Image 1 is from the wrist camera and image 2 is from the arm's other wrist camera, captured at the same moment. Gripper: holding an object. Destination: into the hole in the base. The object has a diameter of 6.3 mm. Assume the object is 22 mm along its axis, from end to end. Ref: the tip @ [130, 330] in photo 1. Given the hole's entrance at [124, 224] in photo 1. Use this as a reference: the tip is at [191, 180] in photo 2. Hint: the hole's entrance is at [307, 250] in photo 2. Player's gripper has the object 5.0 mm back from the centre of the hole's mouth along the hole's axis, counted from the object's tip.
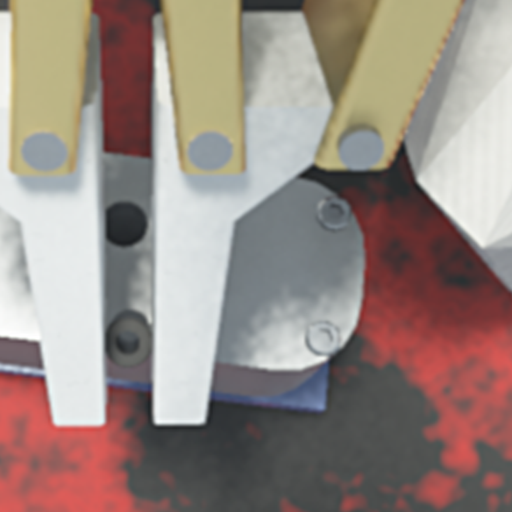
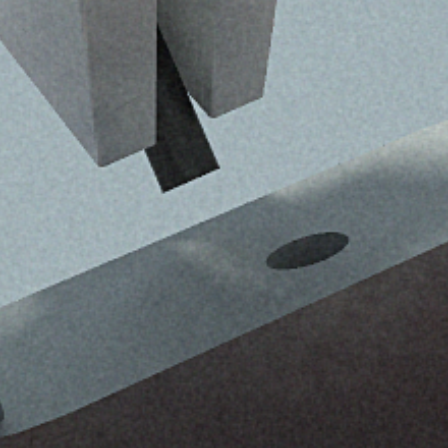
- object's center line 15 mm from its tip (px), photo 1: [128, 338]
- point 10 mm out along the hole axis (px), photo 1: [123, 203]
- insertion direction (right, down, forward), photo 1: [-0.03, 0.23, 0.97]
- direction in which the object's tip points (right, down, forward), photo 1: [-0.02, -0.04, 1.00]
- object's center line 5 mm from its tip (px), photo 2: [171, 134]
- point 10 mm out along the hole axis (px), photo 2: [273, 144]
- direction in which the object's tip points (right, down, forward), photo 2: [0.40, 0.91, -0.14]
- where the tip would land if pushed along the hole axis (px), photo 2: [206, 227]
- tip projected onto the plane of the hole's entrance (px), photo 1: [130, 337]

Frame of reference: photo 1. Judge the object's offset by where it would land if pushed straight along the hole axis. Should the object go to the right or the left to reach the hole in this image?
The left

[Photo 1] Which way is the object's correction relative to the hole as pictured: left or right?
Left

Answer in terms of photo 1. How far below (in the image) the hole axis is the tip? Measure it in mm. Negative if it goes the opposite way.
+18.0

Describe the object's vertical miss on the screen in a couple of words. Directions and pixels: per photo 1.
Too far down

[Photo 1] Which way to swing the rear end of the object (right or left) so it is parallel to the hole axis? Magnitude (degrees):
1° right

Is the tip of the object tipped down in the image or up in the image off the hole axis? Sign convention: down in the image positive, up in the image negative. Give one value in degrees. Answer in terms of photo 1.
-16
